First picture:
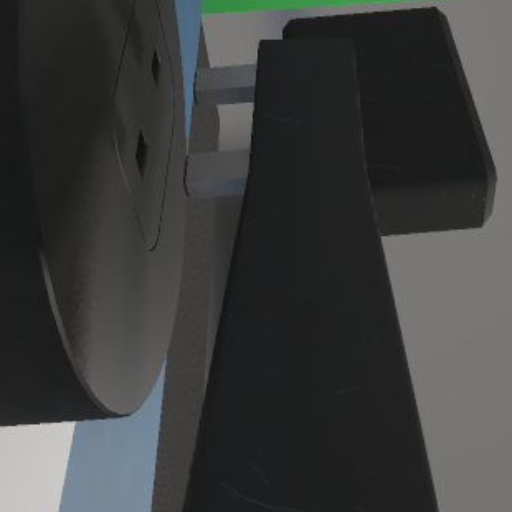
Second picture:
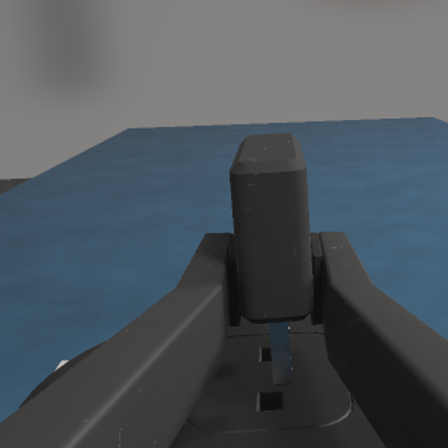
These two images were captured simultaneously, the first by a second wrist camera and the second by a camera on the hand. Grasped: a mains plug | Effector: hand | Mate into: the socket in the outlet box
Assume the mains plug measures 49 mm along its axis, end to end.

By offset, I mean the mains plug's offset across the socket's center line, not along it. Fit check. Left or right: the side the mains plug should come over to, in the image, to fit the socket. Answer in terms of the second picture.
Left
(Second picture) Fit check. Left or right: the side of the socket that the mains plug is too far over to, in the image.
Right
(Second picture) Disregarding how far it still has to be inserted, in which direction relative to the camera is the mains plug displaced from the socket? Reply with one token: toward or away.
toward
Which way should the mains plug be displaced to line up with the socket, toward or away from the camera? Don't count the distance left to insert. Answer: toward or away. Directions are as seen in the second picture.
away
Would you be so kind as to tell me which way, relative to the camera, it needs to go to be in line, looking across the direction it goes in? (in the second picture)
Away from the camera
